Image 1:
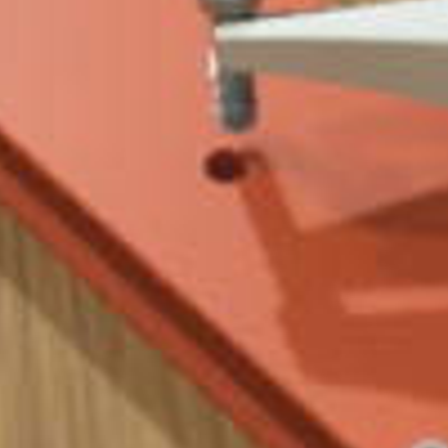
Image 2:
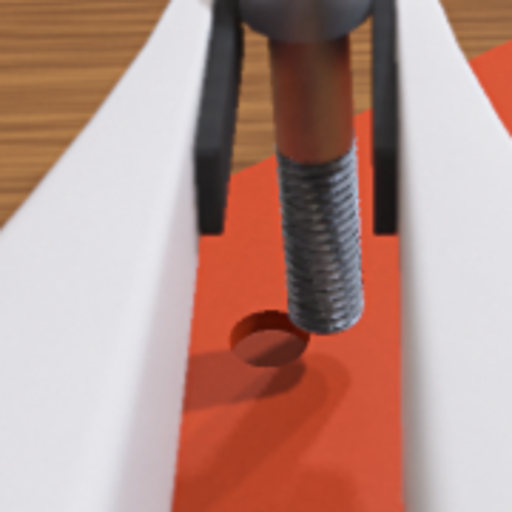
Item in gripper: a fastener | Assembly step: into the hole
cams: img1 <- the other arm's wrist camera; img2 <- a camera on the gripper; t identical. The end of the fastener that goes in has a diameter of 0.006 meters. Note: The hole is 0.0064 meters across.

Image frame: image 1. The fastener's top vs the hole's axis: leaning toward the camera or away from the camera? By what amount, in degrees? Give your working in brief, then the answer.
Tip at [237, 118]
20 mm back along its center line: [231, 31]
If it were straight, that would be at [234, 26]
The difference has a component of 4.1 px toward the camera
At about 5.55 px/mm, that's 4.1 / 5.55 = 0.7 mm
Its top leans asin(0.7 / 20) = 2° that way, so its tip points away from the camera
Final answer: Toward, 2 degrees

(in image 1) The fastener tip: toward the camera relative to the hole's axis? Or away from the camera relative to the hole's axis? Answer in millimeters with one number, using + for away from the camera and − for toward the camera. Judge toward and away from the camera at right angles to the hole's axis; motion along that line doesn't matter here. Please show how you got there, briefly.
Image 1: tip at [237, 118], hole at [225, 165]
Image 2: tip at [326, 311], hole at [269, 338]
Let g be the gap along the axis, d the offset away from image 1's camera, and s the offset to the right in image 1
s ≈ 1.9 mm
In image 1 it looks 6.6 mm out along the axis: 0.61 g + 0.79 d = 6.6
In image 2 it looks 1.8 mm out along the axis: 0.72 g - 0.08 d - 0.68 s = 1.8
Solving: g = 4.8 mm, d = 4.6 mm
Final answer: 4.6

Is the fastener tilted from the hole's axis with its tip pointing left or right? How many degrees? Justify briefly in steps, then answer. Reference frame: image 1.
Tip at [237, 118]
20 mm back along its center line: [231, 31]
If it were straight, that would be at [234, 26]
The difference has a component of 2.5 px left
At about 7.29 px/mm, that's 2.5 / 7.29 = 0.3 mm
Its top leans asin(0.3 / 20) = 1° that way, so its tip points right
Final answer: Right, 1 degree
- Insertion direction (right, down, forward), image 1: [0.06, 0.73, 0.68]
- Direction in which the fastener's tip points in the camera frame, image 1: [0.08, 0.70, 0.71]
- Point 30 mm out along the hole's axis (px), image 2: [257, 22]
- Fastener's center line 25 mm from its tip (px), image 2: [308, 37]
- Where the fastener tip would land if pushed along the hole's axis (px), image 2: [326, 357]
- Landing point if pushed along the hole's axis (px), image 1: [237, 139]
